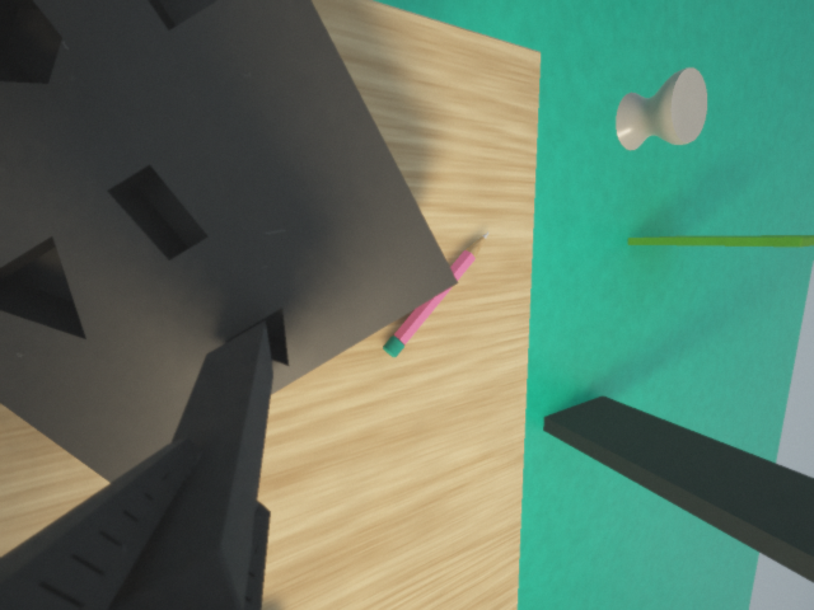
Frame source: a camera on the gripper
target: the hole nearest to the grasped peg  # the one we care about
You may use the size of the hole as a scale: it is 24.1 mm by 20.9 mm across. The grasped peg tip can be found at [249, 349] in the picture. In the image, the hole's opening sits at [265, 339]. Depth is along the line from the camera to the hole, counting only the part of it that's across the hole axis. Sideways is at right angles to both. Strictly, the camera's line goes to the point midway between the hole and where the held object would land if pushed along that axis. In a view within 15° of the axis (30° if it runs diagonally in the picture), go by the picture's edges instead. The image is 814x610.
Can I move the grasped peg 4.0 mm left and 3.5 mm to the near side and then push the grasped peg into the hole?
No. That move goes the wrong way. Tilt the grasped peg's rear end 5.4° left and 6.5° to the near side, pivoting on its tip. Move the grasped peg 4.0 mm right and 3.5 mm to the near side. Then slide it straight in.
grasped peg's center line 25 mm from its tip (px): [237, 399]
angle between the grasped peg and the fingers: 18.7°
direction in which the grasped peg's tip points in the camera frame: [-0.23, -0.48, 0.85]
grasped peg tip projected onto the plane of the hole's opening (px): [251, 344]
